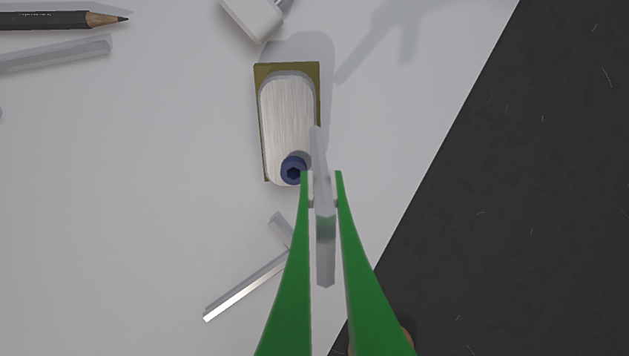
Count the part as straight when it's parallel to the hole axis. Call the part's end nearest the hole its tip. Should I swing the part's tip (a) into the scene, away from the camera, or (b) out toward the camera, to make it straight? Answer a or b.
a
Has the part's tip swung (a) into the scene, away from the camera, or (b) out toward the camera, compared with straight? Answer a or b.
b
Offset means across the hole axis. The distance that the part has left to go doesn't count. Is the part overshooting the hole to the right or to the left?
right
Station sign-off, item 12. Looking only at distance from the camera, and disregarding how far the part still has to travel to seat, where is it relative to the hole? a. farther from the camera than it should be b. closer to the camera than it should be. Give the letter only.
b
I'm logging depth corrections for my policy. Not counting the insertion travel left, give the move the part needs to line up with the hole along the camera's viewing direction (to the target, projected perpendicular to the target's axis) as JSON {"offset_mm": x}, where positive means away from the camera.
{"offset_mm": 26.4}
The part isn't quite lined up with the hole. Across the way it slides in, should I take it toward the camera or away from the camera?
away
